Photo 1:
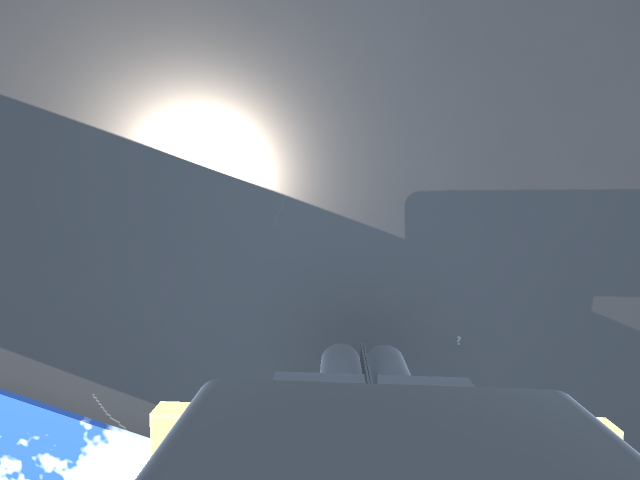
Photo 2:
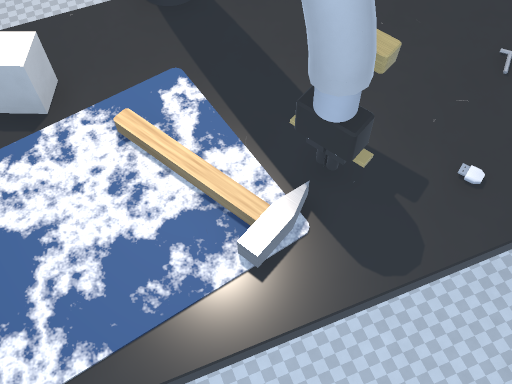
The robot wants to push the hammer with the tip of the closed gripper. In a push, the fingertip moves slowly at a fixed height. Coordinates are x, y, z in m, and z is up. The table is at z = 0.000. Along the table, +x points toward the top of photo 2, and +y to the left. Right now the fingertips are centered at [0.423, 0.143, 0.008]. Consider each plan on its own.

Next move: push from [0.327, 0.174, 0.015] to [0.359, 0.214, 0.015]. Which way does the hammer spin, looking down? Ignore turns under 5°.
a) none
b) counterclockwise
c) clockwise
b

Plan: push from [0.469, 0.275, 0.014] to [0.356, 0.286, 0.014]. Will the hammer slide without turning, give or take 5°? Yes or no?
No

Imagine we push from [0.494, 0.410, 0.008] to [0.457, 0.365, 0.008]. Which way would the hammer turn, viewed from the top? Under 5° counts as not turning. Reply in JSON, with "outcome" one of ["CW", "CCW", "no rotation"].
{"outcome": "no rotation"}
